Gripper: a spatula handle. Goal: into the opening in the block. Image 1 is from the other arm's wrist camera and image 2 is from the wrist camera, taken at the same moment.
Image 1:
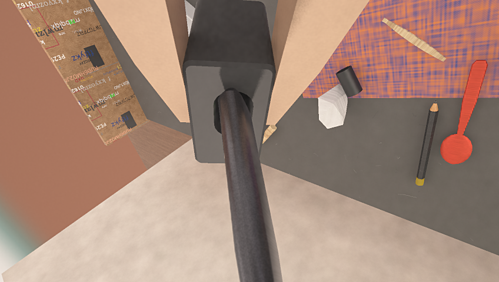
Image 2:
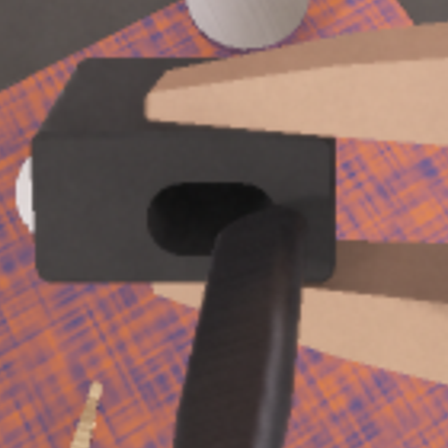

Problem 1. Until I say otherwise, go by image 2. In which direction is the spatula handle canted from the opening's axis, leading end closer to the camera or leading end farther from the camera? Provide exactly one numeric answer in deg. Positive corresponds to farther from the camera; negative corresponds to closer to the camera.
-7
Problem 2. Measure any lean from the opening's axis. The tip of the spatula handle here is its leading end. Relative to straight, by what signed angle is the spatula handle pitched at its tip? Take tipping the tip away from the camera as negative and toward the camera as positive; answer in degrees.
+7°
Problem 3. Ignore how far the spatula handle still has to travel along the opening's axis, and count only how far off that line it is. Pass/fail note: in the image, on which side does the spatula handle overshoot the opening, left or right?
Right
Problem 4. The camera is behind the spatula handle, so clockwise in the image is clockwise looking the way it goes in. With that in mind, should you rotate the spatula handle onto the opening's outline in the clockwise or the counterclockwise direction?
Rotate it in the clockwise direction.
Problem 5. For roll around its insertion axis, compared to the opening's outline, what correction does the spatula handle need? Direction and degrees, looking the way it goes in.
Clockwise 22°
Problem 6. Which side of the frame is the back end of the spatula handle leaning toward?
Left
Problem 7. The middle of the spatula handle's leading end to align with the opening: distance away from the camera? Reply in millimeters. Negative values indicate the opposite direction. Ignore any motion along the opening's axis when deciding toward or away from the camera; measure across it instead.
1
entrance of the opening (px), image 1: (233, 116)
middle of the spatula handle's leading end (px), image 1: (233, 98)
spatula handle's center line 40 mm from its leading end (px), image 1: (255, 238)
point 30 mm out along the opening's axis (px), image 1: (232, 203)
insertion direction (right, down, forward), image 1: [-0.03, -0.77, 0.63]
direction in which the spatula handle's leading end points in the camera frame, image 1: [-0.15, -0.81, 0.56]
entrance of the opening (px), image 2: (212, 219)
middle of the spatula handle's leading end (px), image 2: (264, 221)
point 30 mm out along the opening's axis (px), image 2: (197, 319)
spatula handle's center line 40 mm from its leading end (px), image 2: (235, 398)
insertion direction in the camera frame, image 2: [0.00, -0.21, 0.98]
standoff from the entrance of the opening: 1 mm
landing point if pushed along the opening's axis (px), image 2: (264, 219)
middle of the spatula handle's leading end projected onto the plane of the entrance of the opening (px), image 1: (233, 96)
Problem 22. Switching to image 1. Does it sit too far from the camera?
No.
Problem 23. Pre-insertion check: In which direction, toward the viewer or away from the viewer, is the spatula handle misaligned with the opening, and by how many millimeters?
Toward the viewer, 8 mm
